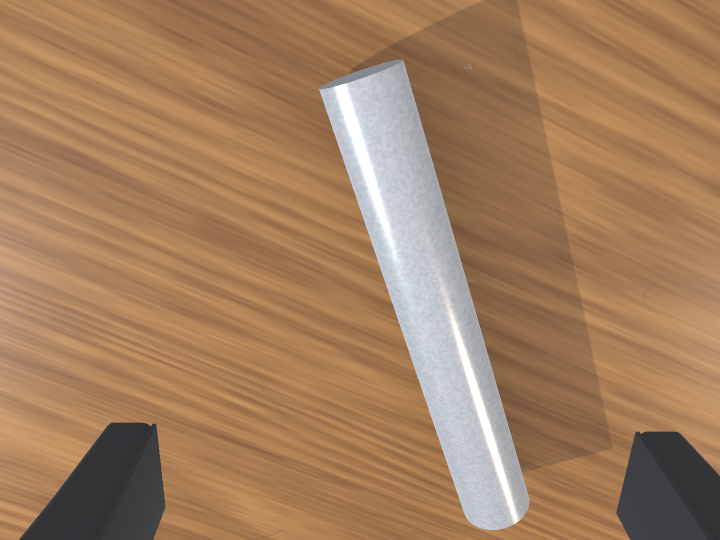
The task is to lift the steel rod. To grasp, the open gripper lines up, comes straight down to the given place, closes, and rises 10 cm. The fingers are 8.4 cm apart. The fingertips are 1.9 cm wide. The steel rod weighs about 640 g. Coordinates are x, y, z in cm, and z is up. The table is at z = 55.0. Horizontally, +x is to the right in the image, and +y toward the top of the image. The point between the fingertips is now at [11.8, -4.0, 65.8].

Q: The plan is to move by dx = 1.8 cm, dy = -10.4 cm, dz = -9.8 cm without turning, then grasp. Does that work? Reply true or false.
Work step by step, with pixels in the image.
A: Open fingertips: [312, 512] and [527, 515]
Their height above the table: 1.0 cm
Way in: clear.
The fingers overlap it by 1.5 cm from their tips.
They only catch its edge, so the first finger pushes it aside.
Answer: false
